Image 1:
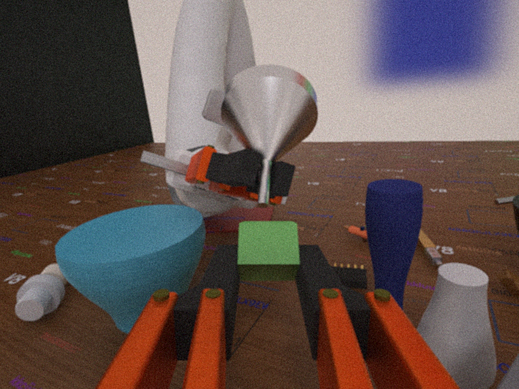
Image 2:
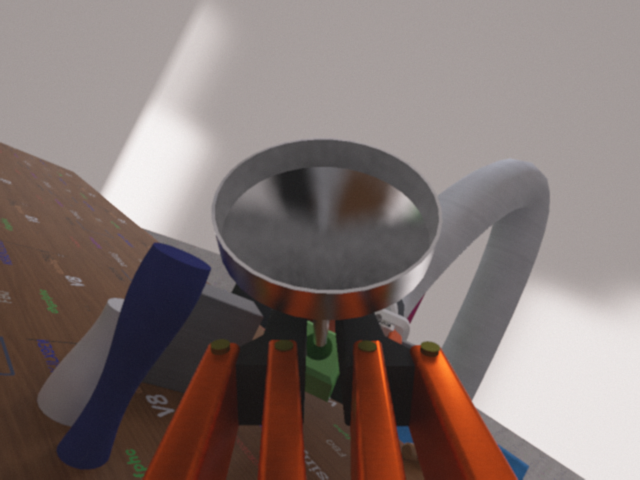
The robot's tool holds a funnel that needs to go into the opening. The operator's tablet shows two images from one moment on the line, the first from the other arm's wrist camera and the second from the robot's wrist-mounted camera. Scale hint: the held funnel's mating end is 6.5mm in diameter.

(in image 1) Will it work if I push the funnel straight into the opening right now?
No. Tilt the funnel's tail end 3.7° left, pivoting on its leading end. Move the funnel 5.4 mm to the near side. Then push it straight in.
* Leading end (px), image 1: (262, 205)
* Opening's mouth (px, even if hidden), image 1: (267, 229)
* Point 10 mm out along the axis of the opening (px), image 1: (267, 209)
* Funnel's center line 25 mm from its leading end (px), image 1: (265, 165)
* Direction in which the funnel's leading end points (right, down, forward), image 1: [-0.07, 0.84, -0.55]
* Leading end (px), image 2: (320, 340)
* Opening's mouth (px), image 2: (317, 346)
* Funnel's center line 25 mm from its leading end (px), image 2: (322, 303)
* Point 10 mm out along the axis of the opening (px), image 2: (320, 334)
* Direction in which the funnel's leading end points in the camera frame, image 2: [-0.02, 0.68, 0.73]
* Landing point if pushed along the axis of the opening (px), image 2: (316, 359)
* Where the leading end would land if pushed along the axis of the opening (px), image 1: (263, 234)
